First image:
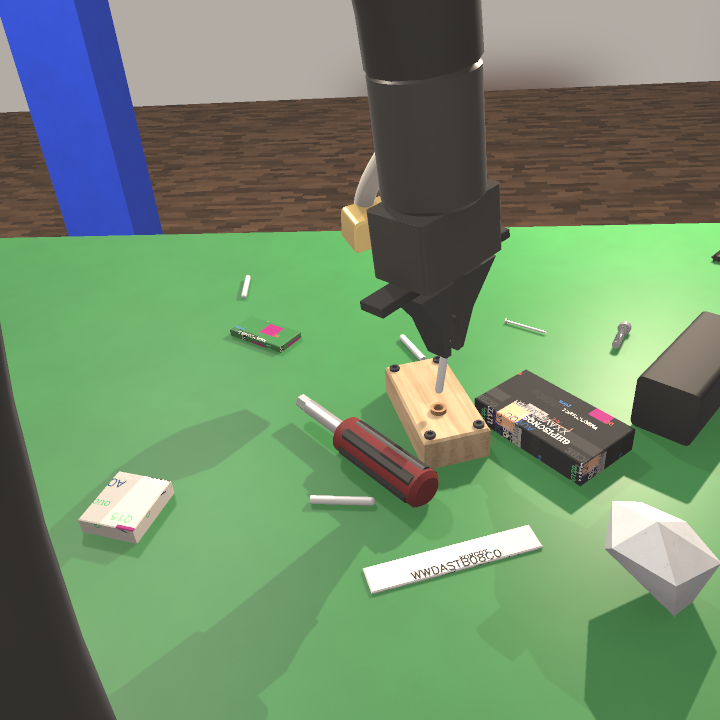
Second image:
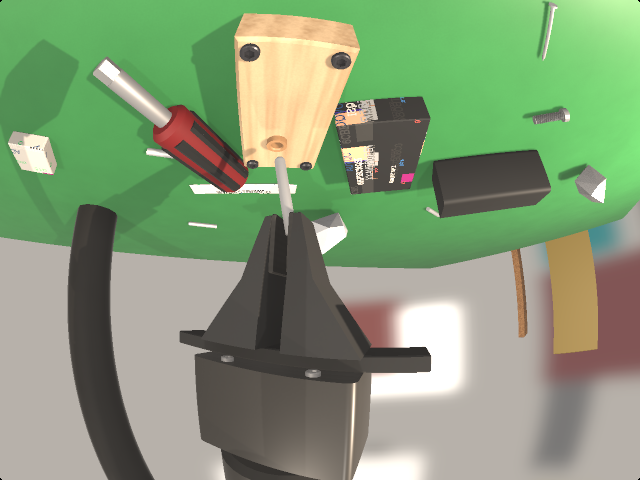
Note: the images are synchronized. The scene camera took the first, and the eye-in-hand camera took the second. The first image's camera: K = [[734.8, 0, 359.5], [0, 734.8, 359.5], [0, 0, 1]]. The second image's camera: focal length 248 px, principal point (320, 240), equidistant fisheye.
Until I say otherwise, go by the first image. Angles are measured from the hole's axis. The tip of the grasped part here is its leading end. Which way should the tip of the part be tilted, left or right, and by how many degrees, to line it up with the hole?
Right, 8 degrees

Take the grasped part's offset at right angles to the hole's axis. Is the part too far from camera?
Yes

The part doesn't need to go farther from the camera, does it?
No, it doesn't.

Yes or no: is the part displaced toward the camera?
No

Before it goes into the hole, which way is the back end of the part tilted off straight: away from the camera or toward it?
The back end is tilted 3° away from the camera.

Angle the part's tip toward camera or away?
away

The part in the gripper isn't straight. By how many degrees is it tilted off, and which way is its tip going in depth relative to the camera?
3°, tip toward the camera
